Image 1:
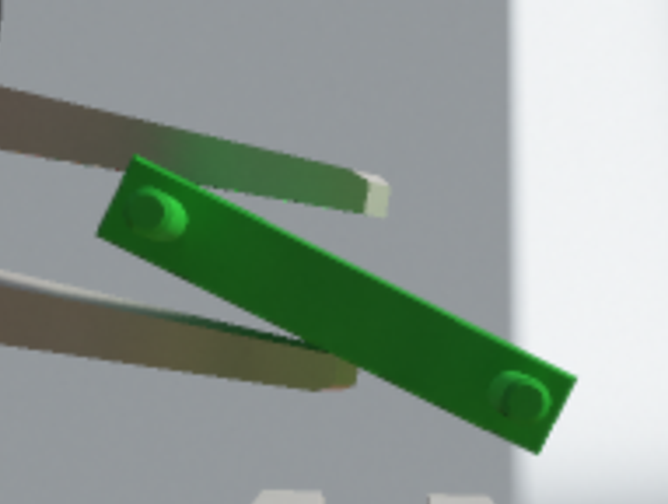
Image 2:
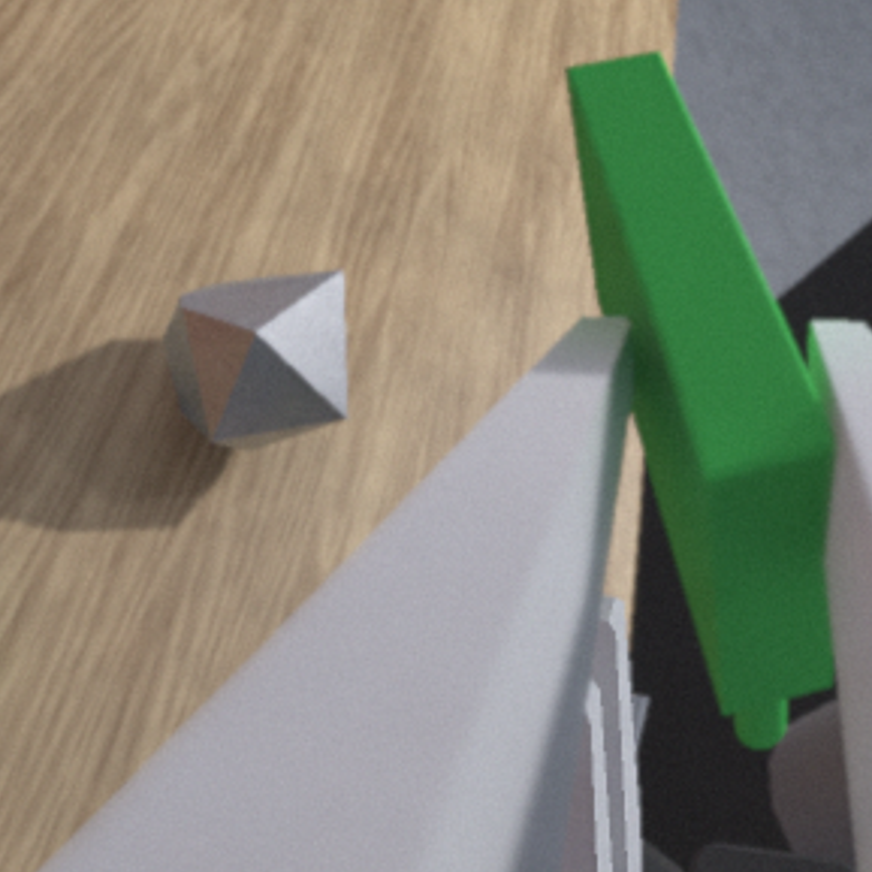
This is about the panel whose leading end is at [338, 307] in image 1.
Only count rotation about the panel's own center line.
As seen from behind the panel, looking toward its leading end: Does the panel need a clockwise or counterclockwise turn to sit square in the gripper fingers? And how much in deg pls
clockwise, 17°
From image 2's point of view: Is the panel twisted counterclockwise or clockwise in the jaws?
counterclockwise
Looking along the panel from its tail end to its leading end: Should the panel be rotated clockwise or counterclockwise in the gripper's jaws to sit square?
clockwise
